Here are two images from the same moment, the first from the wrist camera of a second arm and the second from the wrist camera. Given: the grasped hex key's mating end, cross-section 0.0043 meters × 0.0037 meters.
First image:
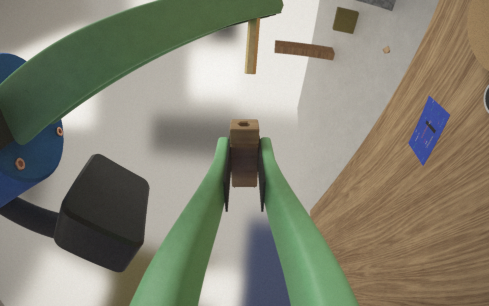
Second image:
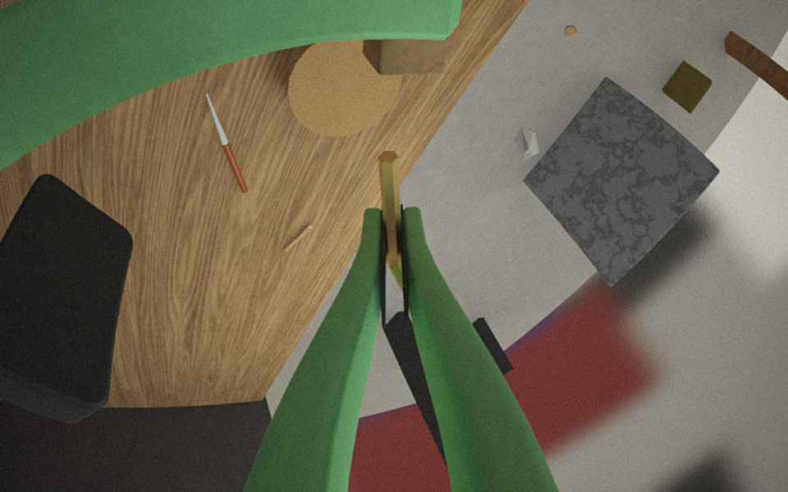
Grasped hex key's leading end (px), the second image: (388,155)
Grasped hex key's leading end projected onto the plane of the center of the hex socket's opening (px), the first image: (249,123)
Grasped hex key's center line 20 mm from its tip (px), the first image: (254,20)
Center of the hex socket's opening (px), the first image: (244,123)
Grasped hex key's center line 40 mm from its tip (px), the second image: (394,265)
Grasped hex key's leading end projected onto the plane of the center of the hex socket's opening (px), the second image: (396,59)

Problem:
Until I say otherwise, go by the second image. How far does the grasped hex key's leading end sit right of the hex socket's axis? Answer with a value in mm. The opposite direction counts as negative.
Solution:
-1
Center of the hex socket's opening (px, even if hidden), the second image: (401,63)
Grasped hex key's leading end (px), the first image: (250,74)

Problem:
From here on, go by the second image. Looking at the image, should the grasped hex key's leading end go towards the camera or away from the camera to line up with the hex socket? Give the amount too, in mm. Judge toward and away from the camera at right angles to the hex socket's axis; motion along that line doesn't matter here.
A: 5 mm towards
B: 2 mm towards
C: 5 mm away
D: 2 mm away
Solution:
B
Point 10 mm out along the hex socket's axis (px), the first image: (244,99)

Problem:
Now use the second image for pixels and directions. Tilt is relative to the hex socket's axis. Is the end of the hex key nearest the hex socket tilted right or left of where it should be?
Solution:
left

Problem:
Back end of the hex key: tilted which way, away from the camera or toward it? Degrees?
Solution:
Away from the camera, 6°
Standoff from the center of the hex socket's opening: 20 mm
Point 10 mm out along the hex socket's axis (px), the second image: (396,116)

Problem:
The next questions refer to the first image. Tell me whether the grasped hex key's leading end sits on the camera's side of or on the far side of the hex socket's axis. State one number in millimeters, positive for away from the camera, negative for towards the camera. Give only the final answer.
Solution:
0

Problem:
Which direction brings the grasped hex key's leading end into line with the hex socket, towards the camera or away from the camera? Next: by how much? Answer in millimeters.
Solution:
0 mm
